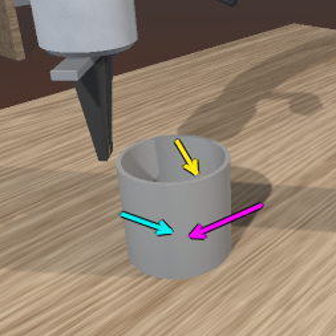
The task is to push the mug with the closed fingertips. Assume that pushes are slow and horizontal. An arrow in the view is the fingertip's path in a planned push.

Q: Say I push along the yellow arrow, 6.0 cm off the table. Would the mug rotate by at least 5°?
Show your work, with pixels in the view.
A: The push goes from (177, 141) to (195, 172).
In the view, it goes mostly down.
The center of mass is at (174, 207). Projected to the push's height, it's at (171, 175).
The push's line passes right of the center of mass.
Pushing down, right of the center of mass, turns it clockwise.
Answer: Yes
